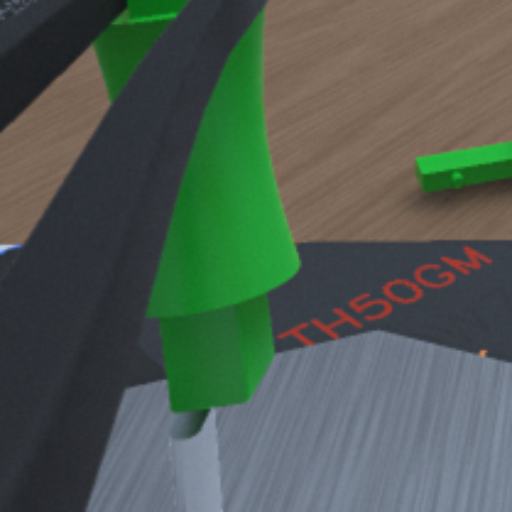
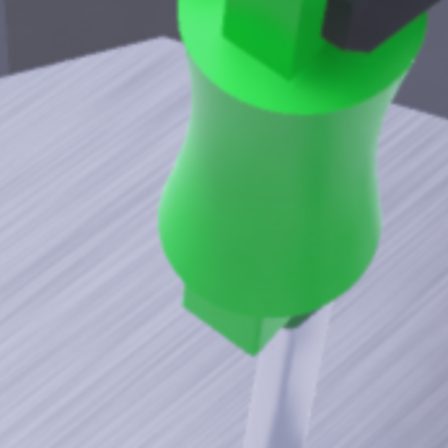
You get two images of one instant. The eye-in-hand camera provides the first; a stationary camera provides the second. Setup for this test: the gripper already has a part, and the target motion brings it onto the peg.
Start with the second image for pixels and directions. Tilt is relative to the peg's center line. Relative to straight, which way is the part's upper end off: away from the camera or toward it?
Its upper end is off toward the camera.
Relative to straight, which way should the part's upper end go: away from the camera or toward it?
Its upper end should go away from the camera.
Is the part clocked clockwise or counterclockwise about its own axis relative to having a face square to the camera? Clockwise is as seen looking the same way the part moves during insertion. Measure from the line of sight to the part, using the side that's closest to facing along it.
Clockwise
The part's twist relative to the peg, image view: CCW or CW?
CCW
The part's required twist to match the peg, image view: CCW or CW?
CW
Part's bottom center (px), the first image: [225, 385]
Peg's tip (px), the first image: [191, 416]
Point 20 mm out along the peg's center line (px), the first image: [176, 229]
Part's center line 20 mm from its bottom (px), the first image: [199, 184]
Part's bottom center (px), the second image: [259, 285]
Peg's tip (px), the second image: [300, 303]
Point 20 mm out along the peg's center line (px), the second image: [335, 119]
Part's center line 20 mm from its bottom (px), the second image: [280, 148]
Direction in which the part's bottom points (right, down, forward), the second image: [0.00, 0.62, 0.78]
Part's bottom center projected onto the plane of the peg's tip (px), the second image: [256, 300]
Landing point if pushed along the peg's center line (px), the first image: [226, 400]
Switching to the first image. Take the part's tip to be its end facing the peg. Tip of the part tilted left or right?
Right
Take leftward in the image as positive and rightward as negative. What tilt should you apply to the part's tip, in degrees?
3°
